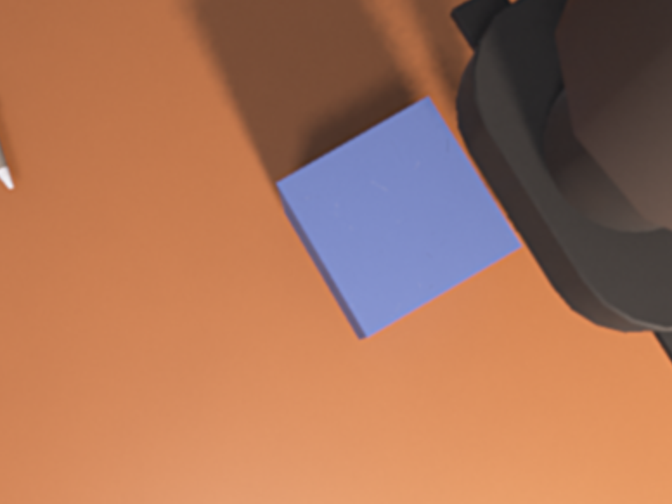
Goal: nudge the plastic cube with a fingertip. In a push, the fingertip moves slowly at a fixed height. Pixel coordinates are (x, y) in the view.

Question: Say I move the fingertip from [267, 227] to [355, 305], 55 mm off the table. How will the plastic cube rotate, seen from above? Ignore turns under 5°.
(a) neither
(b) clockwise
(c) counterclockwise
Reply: c
